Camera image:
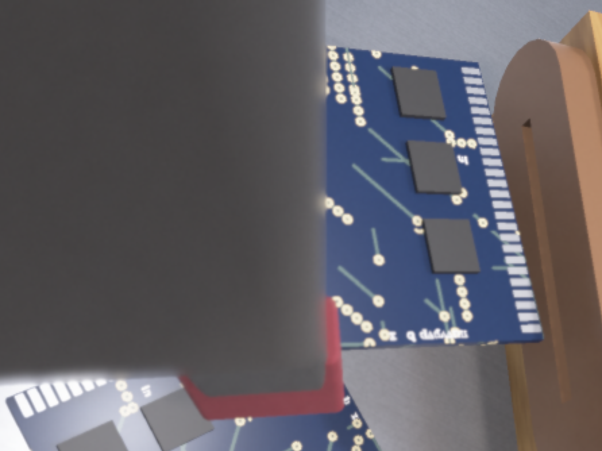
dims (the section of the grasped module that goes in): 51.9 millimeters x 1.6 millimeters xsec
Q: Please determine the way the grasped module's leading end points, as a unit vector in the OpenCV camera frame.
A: [0.90, -0.03, 0.43]

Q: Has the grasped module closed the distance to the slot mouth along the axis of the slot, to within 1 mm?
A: no

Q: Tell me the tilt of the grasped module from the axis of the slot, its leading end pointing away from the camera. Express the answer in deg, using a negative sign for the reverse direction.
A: 3

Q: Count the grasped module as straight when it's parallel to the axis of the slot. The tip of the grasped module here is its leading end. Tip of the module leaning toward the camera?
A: No

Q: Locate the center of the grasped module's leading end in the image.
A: (508, 196)

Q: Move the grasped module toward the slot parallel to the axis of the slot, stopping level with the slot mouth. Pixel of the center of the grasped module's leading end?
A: (550, 203)

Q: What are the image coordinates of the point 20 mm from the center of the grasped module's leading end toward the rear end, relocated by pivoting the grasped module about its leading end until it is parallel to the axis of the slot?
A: (401, 179)

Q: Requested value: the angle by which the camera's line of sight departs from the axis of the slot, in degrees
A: 57

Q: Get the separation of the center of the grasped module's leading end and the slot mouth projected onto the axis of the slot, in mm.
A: 8.4

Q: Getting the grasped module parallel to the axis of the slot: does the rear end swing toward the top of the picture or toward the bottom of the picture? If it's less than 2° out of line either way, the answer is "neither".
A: up

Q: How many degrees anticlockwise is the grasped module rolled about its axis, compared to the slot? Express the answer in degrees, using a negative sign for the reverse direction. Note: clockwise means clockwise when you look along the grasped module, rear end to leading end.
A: 0

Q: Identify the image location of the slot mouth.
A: (545, 253)
